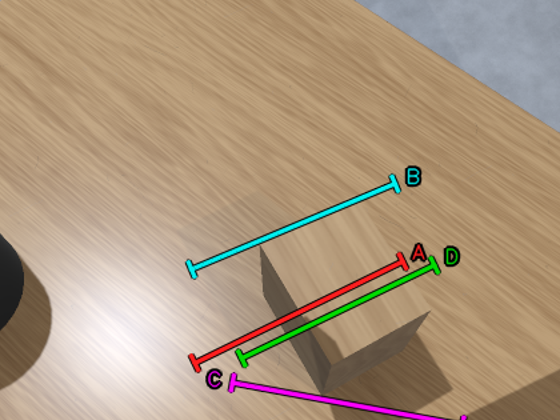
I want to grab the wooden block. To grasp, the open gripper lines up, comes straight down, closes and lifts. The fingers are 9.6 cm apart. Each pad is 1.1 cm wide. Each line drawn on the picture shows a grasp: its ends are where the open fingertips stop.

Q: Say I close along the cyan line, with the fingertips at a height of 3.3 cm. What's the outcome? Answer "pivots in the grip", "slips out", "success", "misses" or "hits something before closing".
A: misses
